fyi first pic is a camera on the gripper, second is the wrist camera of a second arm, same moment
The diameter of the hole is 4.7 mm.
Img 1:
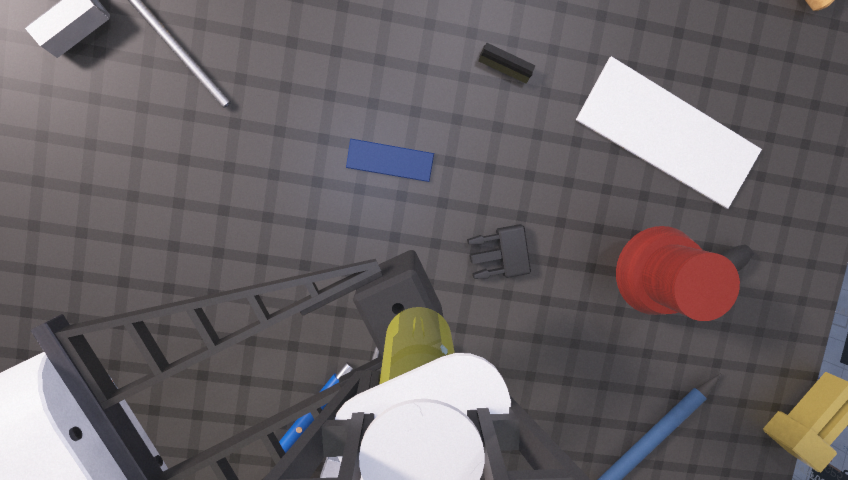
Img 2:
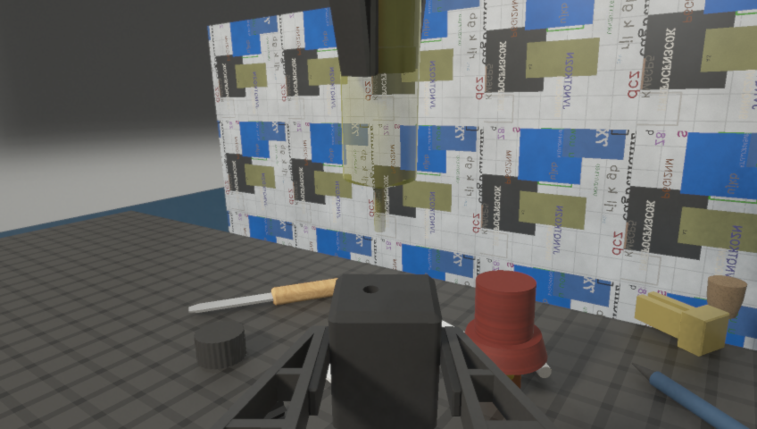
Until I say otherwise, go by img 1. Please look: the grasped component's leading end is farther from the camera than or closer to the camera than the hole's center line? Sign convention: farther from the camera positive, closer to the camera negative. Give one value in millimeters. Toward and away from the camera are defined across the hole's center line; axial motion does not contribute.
-0.9
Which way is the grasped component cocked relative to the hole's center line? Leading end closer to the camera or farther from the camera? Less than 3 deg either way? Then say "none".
none
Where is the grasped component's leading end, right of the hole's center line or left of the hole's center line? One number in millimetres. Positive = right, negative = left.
7.4
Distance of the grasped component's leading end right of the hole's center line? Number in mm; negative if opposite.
7.4
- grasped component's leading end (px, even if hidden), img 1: (418, 321)
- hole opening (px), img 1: (398, 308)
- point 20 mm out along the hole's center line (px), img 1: (396, 327)
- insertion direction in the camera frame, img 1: [-0.03, -0.20, 0.98]
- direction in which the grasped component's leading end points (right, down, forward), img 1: [-0.03, -0.20, 0.98]
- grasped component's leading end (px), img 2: (379, 230)
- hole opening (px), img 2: (370, 289)
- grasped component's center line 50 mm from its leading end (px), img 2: (379, 50)
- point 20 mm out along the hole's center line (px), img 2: (370, 225)
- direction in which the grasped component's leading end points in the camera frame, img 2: [0.00, 0.94, 0.35]
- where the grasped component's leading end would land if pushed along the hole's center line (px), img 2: (379, 278)
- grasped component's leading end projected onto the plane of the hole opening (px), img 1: (417, 307)
